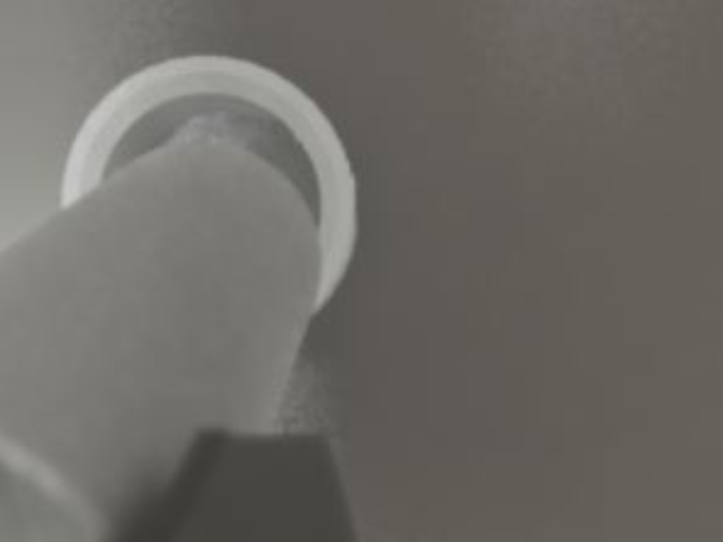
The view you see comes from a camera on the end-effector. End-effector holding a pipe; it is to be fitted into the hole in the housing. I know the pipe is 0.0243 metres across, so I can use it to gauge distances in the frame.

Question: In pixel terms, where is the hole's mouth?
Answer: [208, 205]

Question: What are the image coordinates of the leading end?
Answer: [202, 262]

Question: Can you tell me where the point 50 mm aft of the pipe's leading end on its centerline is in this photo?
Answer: [133, 352]

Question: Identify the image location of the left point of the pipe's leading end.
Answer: [83, 262]

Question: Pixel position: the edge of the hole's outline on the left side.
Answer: [95, 205]

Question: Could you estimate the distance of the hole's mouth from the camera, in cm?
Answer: 24.3 cm

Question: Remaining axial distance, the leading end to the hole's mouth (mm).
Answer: Can't tell exactly when looking along the axis: probably 13 to 38 mm. A side view would settle it.

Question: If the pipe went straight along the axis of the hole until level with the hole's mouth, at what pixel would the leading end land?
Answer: [223, 269]

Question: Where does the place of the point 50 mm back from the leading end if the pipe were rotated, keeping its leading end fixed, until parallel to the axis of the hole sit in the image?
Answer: [136, 240]

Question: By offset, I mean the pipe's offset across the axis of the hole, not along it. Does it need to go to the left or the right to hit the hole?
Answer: left

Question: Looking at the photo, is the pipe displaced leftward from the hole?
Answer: No

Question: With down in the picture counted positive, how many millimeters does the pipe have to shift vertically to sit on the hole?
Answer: -7.1 mm

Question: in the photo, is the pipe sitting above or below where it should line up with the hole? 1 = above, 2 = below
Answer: 2

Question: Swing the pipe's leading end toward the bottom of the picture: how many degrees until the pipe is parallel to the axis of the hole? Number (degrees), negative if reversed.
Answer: 10

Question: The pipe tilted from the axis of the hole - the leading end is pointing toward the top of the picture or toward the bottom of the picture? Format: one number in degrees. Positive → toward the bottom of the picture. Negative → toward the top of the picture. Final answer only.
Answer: -10
